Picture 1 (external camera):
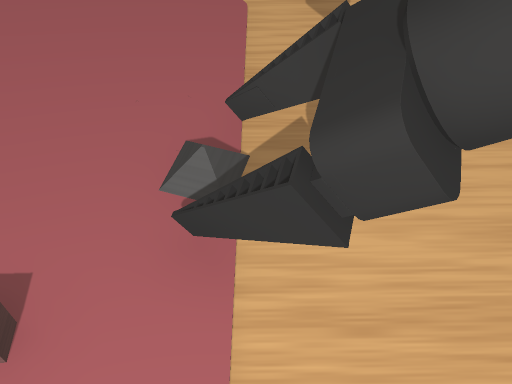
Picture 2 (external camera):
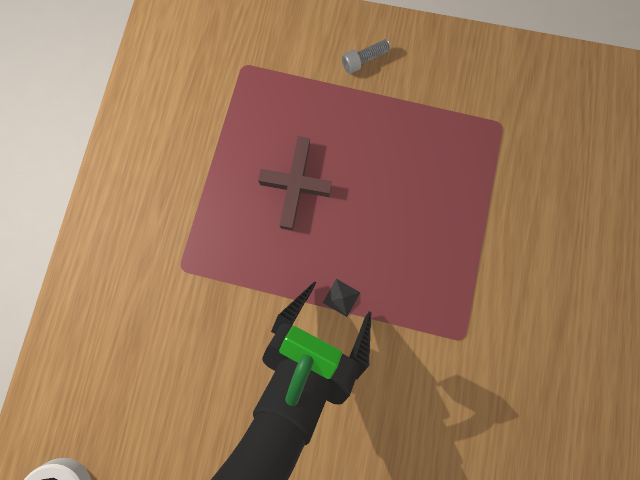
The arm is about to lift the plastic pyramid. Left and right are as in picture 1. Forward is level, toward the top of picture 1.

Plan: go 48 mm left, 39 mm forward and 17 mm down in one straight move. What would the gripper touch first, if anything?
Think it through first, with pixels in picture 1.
Path of the gripper's tip: (211, 161) to (140, 132)
Height above the table: 11 mm to -6 mm
After 16 mm, a finger hits the table at (224, 112).
Answer: The table
